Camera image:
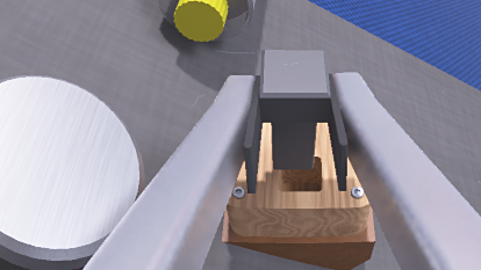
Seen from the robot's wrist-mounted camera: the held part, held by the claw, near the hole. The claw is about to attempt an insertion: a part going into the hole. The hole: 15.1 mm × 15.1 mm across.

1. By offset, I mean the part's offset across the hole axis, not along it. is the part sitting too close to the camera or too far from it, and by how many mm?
too far from the camera, 4.3 mm
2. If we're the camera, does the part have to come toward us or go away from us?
toward us
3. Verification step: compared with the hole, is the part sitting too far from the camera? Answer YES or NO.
YES
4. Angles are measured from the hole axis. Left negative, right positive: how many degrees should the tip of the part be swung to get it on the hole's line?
1.6°
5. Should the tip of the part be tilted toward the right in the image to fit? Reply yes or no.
yes
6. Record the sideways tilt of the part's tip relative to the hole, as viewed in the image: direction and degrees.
Left, 1.6°
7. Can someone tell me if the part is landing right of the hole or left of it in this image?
It's landing left of it.
